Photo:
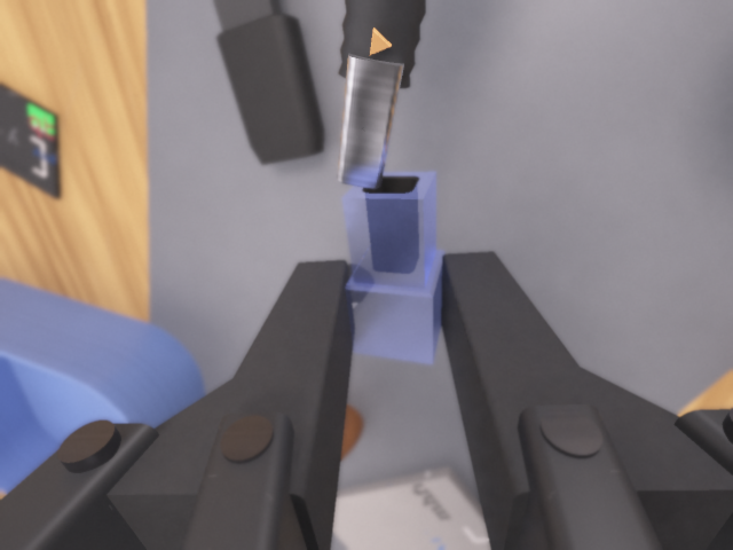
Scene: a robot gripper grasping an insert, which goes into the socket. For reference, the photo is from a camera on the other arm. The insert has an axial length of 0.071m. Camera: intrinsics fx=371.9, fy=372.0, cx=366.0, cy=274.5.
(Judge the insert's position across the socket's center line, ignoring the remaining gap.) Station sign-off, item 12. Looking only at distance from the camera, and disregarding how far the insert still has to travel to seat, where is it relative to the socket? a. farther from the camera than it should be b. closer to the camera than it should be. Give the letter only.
a
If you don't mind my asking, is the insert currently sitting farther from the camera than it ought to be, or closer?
farther
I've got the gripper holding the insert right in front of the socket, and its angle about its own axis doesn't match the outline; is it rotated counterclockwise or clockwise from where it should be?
It's rotated 11.0° counterclockwise from where it should be.
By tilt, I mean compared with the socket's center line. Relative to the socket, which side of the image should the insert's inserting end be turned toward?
Right
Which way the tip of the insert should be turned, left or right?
It should be turned to the right.
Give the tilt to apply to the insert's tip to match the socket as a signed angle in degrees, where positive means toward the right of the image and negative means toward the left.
+13.5°
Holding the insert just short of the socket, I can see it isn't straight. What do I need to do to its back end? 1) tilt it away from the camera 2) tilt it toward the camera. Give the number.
1
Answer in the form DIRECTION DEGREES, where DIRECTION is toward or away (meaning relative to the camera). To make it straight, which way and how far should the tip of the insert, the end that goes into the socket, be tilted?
toward 12.3
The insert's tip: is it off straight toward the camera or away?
Away, by 12.3°.
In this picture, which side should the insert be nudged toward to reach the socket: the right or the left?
It should be nudged toward the right.
